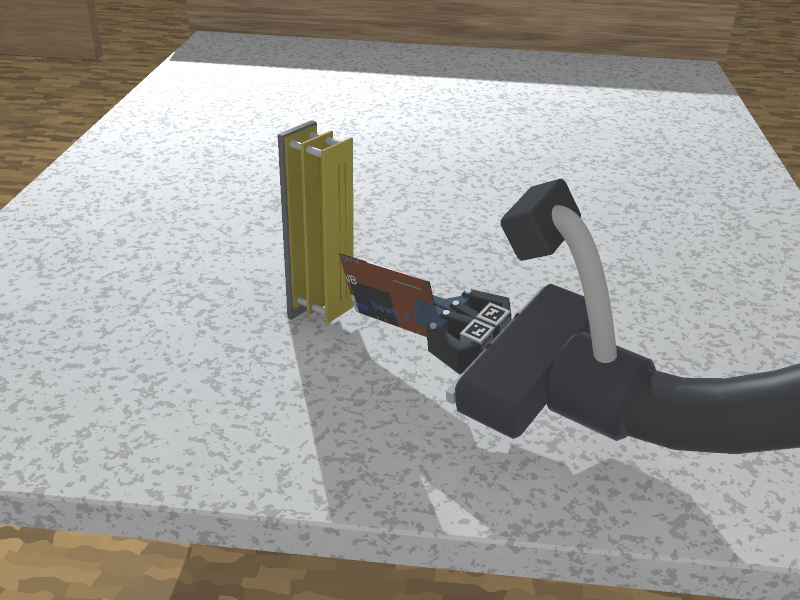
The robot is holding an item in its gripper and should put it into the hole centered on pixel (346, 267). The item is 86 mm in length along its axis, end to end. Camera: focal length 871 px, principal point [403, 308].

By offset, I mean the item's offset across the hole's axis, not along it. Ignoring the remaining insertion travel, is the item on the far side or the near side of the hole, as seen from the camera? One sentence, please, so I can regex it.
It is on the near side.
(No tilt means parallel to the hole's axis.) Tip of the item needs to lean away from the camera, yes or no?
No
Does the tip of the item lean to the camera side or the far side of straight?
It leans to the far side, by 8°.
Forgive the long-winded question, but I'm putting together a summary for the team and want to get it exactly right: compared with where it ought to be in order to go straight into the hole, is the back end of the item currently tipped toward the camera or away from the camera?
Toward
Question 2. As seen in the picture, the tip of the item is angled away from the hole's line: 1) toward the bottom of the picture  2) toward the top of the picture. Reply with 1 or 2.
1
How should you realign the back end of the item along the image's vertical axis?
Tilt it down
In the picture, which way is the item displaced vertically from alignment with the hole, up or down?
Down
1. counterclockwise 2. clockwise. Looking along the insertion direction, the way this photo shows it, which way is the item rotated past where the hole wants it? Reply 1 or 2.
1
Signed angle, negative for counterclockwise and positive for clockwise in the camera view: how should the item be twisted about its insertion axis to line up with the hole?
11°
